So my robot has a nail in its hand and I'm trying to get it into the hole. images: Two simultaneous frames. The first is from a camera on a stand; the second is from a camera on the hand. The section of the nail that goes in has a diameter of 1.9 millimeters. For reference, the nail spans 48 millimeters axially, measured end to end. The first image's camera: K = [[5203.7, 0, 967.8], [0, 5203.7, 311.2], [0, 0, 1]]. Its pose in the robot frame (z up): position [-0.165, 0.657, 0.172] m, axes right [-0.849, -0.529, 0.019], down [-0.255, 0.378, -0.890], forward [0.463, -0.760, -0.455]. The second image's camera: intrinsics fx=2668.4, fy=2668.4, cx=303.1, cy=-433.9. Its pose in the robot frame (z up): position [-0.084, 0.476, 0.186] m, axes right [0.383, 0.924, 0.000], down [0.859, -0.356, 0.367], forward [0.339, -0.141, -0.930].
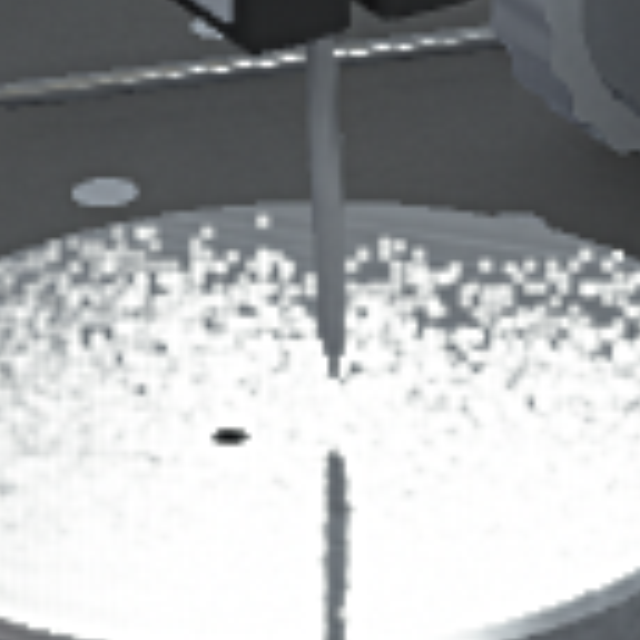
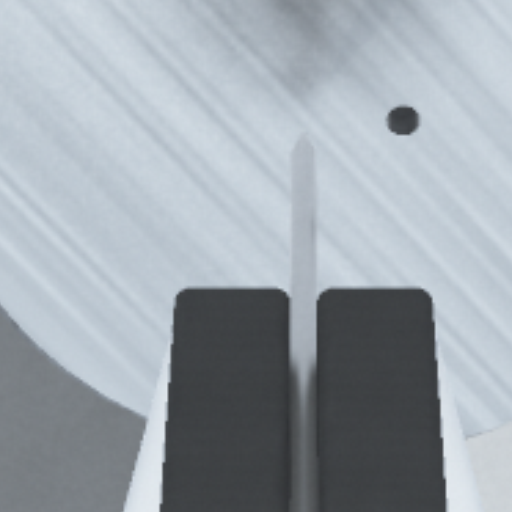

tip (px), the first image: [334, 378]
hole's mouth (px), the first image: [229, 436]
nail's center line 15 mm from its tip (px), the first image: [325, 159]
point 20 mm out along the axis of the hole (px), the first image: [214, 141]
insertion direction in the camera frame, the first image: [-0.02, 0.89, 0.46]
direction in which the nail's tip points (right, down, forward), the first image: [-0.02, 0.89, 0.46]
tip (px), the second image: [303, 133]
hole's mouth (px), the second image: [403, 120]
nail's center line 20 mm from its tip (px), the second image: [303, 306]
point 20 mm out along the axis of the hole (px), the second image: [413, 290]
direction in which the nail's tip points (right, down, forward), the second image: [0.00, -0.37, 0.93]
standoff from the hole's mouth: 2.0 mm
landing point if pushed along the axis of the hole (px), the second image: [303, 117]
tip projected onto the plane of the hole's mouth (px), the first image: [336, 407]

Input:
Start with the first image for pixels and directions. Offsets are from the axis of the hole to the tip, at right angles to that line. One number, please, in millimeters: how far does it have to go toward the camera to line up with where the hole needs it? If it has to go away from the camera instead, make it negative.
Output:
+3.1 mm

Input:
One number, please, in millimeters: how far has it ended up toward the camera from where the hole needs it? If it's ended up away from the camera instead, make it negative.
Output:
-3.1 mm

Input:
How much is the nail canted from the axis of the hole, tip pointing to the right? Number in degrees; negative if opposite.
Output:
0

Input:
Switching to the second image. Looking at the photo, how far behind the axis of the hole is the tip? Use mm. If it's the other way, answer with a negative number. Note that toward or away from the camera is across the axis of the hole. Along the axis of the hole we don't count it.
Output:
-0.5
